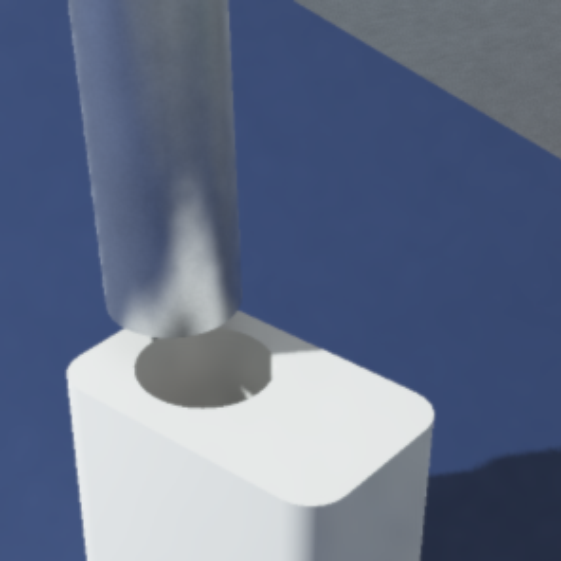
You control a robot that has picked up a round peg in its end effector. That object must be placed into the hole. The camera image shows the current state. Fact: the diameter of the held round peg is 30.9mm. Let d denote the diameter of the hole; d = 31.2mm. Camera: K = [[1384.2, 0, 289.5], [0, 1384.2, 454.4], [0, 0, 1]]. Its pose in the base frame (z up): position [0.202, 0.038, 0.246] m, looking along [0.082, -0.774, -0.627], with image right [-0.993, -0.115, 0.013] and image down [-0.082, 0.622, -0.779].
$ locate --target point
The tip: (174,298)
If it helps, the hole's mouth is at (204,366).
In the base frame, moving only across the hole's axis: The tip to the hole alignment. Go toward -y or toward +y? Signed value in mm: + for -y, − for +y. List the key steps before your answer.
Move to the right ≈ 6.2 mm, along [-0.98, -0.19, 0.00]
Move further from the camera ≈ -16.9 mm, along [0.19, -0.98, 0.00]
y: 6.2 × -0.19 + -16.9 × -0.98 = 15.4 mm
Answer: -15.4
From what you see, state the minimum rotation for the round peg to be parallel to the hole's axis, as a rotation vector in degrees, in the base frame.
[2, -2, 0]
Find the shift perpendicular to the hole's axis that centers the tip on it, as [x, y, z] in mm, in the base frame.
[-9.3, 15.4, 0.0]
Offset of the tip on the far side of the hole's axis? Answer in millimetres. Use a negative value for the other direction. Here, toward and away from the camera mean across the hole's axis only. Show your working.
Tip at (174,298), hole at (204,366)
Gap along the axis ≈ 7.3 mm
Pushed straight in, it lands at (175,325)
Its miss has a component of 42.3 px further from the camera
Scale that way ≈ 2.51 px/mm
Offset = 42.3 / 2.51 = 16.9 mm
Answer: +16.9
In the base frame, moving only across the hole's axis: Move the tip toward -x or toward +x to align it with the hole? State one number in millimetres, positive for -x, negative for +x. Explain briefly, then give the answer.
Move to the right ≈ 6.2 mm, along [-0.98, -0.19, 0.00]
Move further from the camera ≈ -16.9 mm, along [0.19, -0.98, 0.00]
x: 6.2 × -0.98 + -16.9 × 0.19 = -9.3 mm
Answer: +9.3
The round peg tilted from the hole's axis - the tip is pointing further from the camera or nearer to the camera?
Further
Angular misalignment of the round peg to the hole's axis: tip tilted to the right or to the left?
Right
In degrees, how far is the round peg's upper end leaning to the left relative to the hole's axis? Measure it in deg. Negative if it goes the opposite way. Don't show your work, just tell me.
+2
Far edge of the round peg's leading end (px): (173,261)
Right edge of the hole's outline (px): (275,363)
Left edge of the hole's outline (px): (134,368)
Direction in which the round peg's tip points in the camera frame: [0.02, 0.76, 0.65]
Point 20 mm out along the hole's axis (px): (202,289)
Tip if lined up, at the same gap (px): (204,339)
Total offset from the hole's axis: 18.0 mm
